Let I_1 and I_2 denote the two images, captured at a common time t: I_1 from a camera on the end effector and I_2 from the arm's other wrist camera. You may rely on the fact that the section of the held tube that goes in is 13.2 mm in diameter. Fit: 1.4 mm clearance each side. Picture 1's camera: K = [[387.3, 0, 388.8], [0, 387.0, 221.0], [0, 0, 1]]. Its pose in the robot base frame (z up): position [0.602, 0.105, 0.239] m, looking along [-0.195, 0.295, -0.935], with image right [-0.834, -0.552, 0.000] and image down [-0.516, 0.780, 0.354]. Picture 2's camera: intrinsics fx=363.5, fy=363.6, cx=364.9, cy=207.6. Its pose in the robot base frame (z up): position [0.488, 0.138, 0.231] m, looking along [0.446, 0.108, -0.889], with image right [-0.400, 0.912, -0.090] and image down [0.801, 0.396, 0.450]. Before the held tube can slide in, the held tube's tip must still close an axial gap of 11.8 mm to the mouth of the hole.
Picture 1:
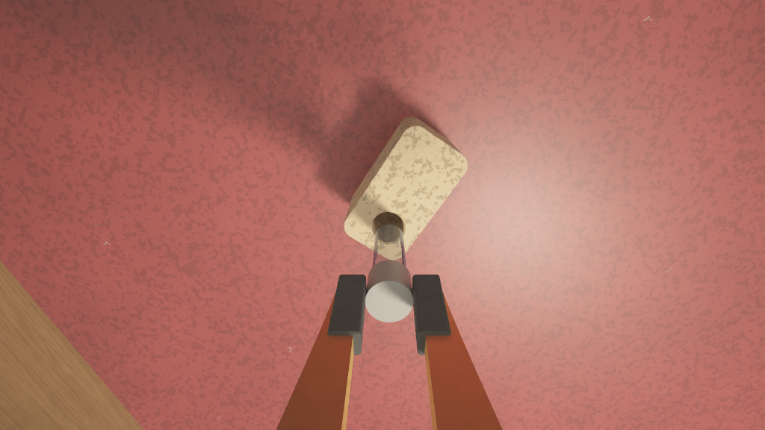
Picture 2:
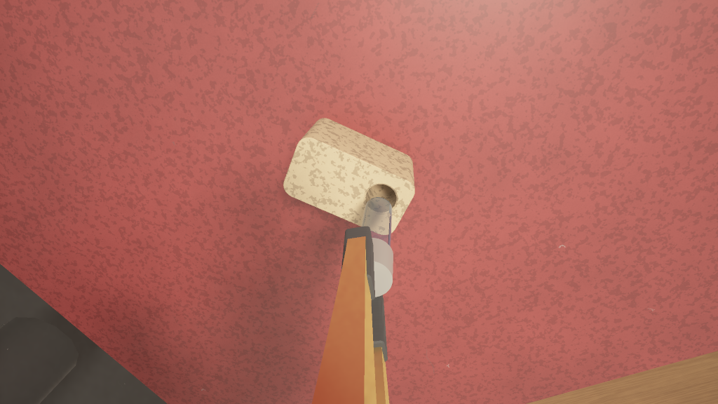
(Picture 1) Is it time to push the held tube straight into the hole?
Yes. It's lined up and straight, so slide it straight in.

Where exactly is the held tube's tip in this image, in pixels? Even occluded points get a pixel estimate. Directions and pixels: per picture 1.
(389, 236)

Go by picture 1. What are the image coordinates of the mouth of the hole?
(387, 227)

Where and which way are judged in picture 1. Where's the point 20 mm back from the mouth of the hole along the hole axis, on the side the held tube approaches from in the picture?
(387, 244)

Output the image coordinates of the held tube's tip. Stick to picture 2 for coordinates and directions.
(378, 208)

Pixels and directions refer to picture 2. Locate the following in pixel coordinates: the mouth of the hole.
(380, 199)

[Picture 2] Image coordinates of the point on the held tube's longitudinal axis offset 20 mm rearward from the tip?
(375, 229)

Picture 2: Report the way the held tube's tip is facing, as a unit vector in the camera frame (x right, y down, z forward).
[0.09, -0.45, 0.89]

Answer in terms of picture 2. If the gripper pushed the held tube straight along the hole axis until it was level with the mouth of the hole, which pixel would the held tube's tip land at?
(379, 198)

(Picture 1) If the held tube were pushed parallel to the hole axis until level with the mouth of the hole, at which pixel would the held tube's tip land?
(389, 227)
